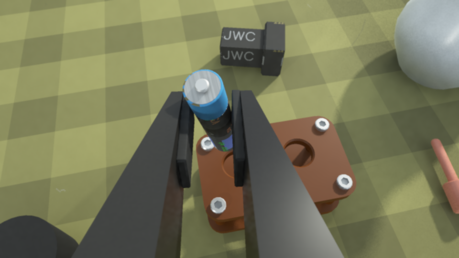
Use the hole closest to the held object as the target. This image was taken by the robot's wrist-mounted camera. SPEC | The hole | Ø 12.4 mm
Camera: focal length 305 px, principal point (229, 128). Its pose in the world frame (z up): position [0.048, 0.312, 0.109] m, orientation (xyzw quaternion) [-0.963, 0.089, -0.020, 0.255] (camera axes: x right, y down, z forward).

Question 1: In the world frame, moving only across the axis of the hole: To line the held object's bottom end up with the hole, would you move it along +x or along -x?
+x

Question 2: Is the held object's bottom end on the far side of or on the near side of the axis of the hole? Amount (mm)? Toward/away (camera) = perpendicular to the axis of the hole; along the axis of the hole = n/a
4 mm to the far side

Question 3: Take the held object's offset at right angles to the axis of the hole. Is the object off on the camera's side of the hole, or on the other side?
the other side

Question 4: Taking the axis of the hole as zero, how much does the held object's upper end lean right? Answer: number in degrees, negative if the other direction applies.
-7

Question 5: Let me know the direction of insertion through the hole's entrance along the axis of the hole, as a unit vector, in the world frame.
[0.00, 0.00, -1.00]

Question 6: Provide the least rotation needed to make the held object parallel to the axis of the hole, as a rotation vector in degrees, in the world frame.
[-9, 8, 0]

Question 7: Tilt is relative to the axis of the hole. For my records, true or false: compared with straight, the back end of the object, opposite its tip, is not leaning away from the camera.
True

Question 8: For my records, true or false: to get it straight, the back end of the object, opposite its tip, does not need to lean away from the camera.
False
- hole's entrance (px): (237, 163)
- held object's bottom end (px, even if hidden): (225, 138)
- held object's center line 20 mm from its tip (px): (217, 120)
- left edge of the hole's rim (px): (223, 163)
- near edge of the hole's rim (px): (237, 177)
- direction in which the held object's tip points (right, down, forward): [0.12, 0.33, 0.94]
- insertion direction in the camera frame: [0.01, 0.49, 0.87]
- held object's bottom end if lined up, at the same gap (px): (238, 149)
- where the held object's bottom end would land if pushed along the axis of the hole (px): (226, 153)
